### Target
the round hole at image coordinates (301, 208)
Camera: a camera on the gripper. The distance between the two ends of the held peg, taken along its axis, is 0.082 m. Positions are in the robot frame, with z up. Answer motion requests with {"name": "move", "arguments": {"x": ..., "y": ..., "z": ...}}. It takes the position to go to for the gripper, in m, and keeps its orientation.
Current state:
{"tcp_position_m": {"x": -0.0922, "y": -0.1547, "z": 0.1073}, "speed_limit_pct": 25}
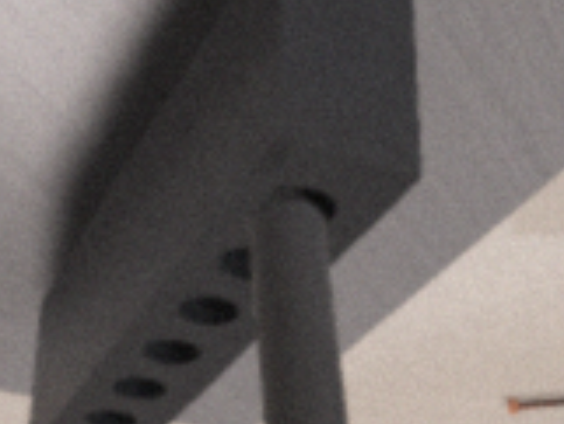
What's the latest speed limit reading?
25%
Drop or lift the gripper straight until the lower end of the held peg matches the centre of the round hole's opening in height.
{"name": "move", "arguments": {"x": -0.0922, "y": -0.1547, "z": 0.1021}}
